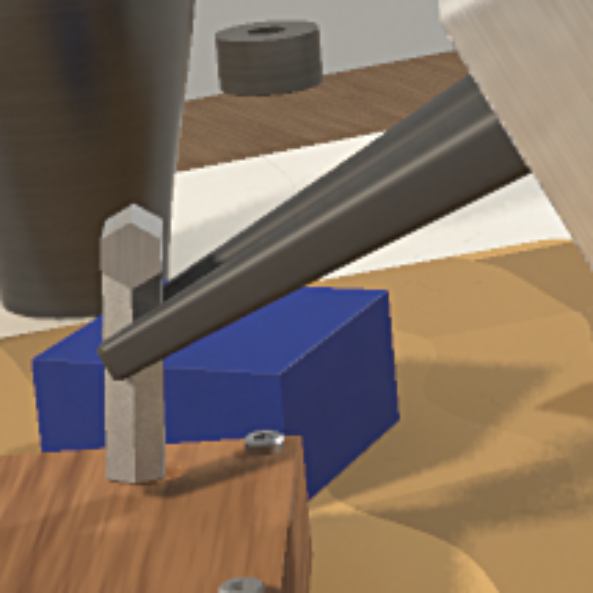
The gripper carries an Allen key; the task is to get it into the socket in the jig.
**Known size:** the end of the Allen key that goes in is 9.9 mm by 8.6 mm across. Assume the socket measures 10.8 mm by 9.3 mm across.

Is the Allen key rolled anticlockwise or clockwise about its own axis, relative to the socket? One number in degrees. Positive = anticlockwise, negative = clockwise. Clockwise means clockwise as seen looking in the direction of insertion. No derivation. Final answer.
4
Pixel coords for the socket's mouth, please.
[149, 470]
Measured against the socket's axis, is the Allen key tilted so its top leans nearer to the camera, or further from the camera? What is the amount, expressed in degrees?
further, 5 deg
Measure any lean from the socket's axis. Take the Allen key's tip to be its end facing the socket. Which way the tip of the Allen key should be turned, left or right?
It should be turned to the right.
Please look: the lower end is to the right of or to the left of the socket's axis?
left
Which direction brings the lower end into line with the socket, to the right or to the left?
right
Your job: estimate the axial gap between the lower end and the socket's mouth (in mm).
3.0 mm
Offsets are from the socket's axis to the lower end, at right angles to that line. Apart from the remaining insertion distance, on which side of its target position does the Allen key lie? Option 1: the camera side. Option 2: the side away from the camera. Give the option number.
1
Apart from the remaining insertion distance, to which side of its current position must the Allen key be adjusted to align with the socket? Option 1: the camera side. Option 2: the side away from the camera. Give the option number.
2
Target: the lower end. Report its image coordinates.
[136, 477]
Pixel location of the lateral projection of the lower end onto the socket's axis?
[147, 451]
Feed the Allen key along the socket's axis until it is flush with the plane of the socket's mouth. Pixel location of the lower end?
[138, 497]
